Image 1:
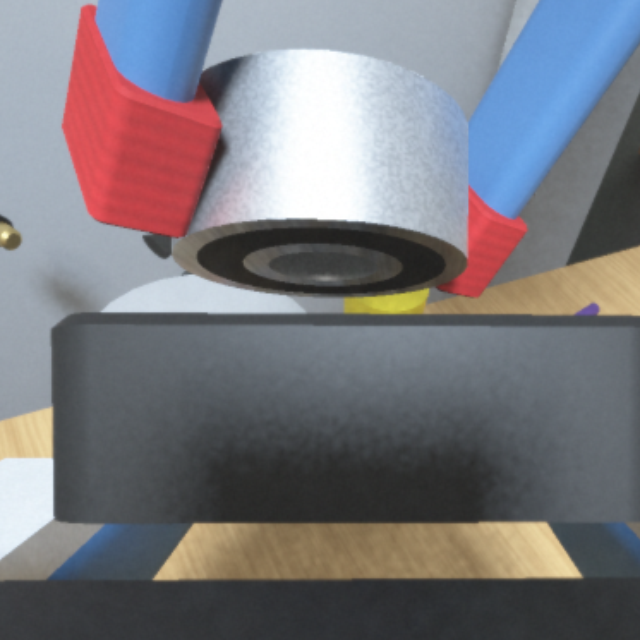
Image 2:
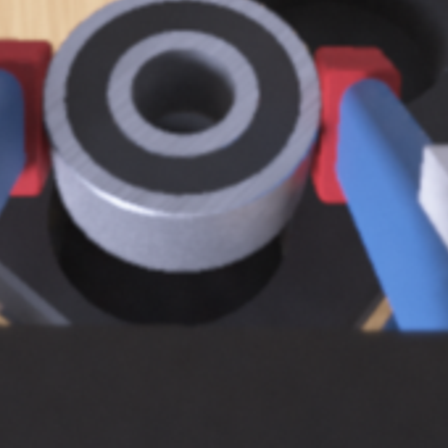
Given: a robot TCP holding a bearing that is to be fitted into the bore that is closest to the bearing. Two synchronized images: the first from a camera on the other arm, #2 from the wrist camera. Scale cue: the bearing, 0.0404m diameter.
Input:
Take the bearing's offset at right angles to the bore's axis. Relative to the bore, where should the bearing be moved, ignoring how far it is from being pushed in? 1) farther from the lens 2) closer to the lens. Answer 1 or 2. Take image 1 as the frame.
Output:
2

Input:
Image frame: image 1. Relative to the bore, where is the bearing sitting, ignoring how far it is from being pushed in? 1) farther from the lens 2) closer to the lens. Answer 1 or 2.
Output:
1

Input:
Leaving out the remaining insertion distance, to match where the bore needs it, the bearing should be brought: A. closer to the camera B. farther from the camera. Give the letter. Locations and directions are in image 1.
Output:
A

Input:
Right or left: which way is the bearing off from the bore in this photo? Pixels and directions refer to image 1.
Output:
It's off to the left.

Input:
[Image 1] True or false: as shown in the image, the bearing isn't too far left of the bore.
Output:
False
